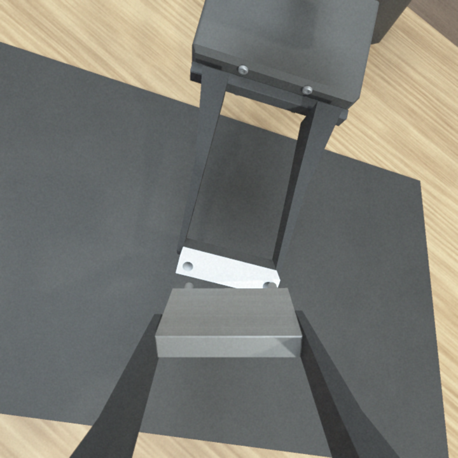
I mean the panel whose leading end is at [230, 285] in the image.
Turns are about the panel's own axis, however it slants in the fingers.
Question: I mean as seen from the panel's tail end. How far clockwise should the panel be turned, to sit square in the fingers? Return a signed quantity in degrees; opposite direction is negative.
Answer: 0
